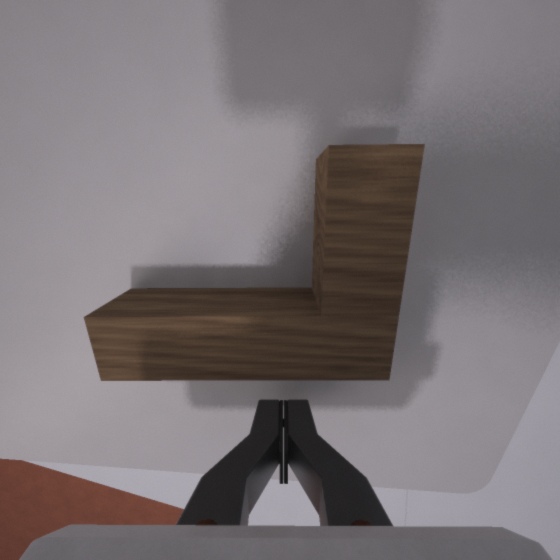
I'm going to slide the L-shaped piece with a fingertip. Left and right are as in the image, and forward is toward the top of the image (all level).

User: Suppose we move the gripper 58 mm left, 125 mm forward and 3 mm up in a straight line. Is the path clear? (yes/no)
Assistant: no
